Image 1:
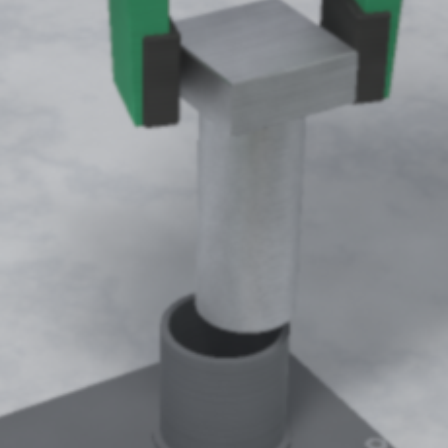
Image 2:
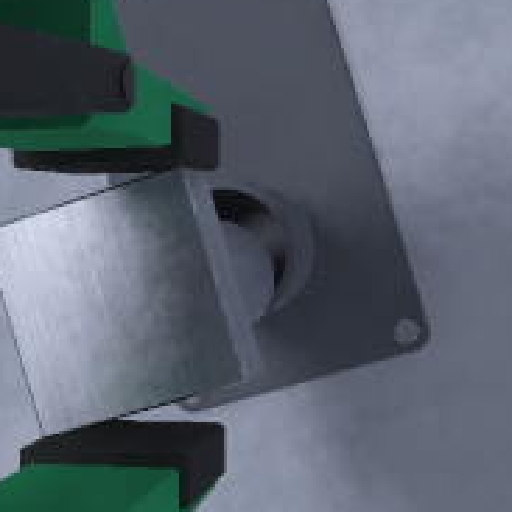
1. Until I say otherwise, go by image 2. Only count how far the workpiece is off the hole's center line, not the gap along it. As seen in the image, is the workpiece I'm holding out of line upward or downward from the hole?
downward
